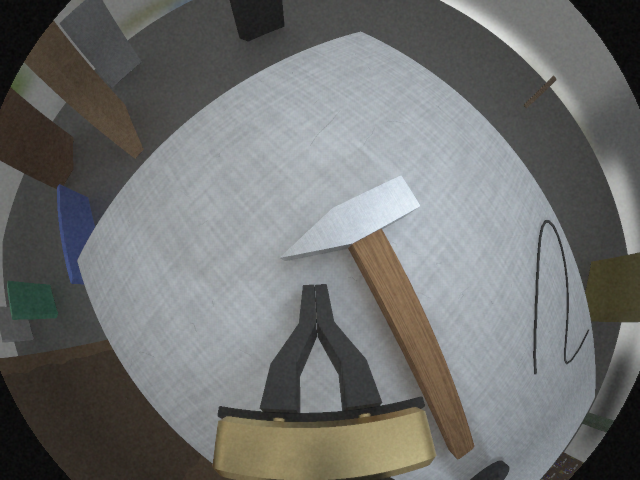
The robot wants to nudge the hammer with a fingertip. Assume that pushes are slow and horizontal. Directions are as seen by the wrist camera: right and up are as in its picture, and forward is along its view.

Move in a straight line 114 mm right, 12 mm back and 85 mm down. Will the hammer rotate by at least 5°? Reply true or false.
true
